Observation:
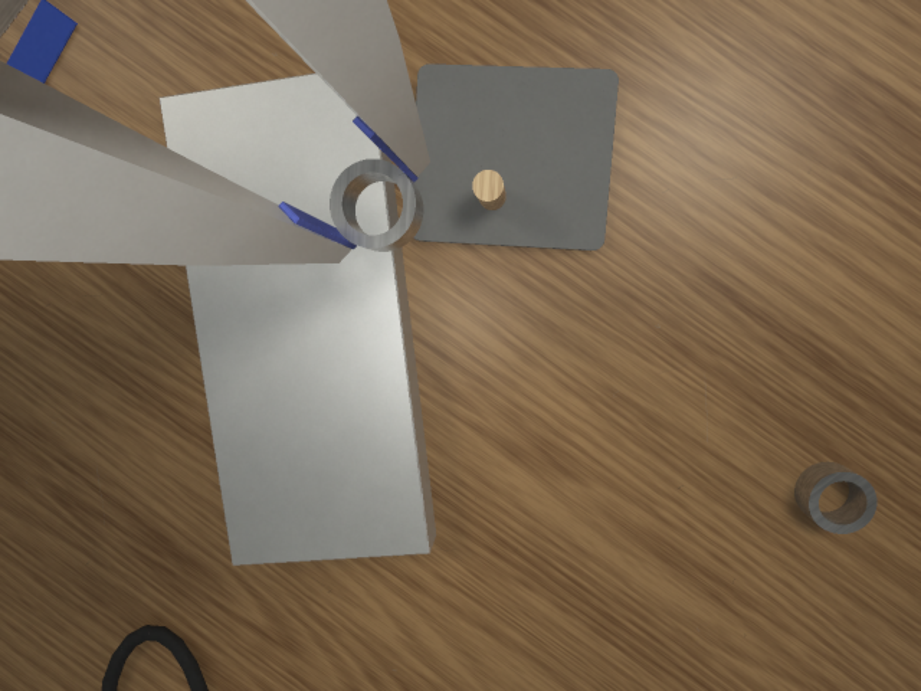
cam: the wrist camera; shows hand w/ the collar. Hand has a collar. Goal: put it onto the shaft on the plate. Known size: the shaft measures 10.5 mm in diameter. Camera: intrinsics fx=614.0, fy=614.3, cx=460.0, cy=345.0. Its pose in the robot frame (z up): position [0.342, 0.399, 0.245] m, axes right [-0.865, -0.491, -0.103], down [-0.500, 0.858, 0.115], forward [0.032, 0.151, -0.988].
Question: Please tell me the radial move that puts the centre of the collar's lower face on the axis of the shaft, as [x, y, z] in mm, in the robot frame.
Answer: [-19.2, -23.8, 0.0]
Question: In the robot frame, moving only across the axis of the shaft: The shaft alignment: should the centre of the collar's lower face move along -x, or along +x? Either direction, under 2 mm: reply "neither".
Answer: -x
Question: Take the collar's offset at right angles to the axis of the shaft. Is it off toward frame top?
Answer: No
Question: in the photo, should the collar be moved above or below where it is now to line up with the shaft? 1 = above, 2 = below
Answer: 1
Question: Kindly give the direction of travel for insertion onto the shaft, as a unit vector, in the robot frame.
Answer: [0.00, 0.00, -1.00]
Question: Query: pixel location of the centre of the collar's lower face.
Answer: (383, 210)
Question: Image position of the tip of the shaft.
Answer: (487, 185)
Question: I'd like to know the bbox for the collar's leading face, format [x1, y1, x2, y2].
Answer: [343, 169, 423, 251]
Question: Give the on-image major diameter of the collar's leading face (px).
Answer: 83 px
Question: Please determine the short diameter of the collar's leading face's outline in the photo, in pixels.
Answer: 80 px
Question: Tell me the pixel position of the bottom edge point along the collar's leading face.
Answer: (383, 251)
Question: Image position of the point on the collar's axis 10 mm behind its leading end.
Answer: (374, 205)
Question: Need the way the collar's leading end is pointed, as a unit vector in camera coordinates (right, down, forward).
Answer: [0.11, -0.07, 0.99]
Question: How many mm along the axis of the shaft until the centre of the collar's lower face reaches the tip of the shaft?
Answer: Can't tell exactly when looking along the axis: about 24 to 46 mm. A side view would settle it.
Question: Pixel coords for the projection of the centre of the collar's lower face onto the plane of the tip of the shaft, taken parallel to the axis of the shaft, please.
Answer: (405, 220)
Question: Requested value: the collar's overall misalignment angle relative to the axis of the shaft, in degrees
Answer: 2.5°
